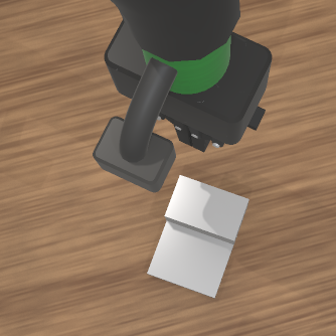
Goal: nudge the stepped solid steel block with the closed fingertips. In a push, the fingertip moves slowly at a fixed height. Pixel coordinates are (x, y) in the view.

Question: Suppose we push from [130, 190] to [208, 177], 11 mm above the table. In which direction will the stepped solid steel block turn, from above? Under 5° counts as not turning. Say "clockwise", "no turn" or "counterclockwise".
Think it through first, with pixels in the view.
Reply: In the view, it goes mostly right.
The center of mass is at [202, 224].
The push's line passes above the center of mass.
Pushing right, above the center of mass, turns it clockwise.
Answer: clockwise
